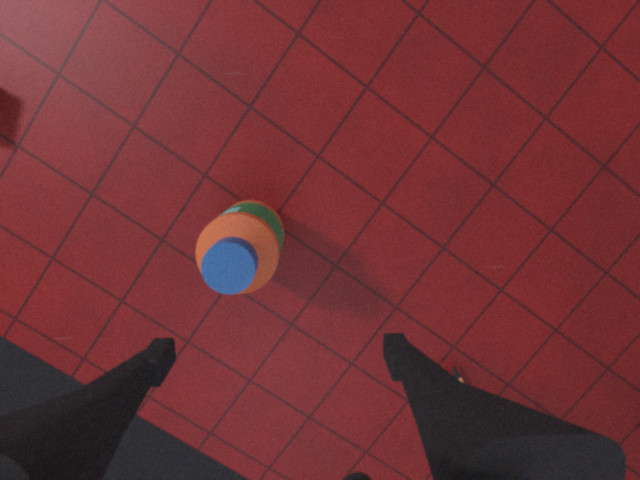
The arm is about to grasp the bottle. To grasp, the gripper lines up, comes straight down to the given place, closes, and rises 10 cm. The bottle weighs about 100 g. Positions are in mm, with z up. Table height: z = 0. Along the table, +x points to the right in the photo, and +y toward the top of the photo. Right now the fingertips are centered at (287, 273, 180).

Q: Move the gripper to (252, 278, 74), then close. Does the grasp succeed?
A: Yes.

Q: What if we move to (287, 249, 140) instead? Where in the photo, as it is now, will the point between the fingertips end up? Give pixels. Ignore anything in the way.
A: (286, 357)

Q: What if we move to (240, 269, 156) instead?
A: (161, 330)
